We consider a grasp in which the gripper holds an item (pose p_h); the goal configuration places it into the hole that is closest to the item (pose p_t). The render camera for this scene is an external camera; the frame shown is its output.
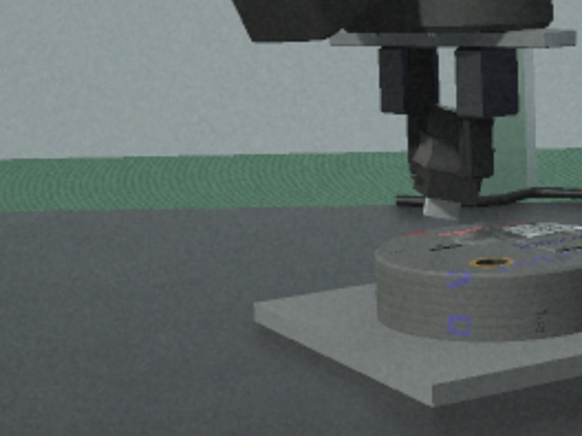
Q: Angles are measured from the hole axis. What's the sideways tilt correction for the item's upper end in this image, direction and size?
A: Left, 15°
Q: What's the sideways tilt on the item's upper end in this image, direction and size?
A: Right, 15°
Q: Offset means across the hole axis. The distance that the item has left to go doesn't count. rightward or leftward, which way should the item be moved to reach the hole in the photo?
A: rightward
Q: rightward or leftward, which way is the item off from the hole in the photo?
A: leftward
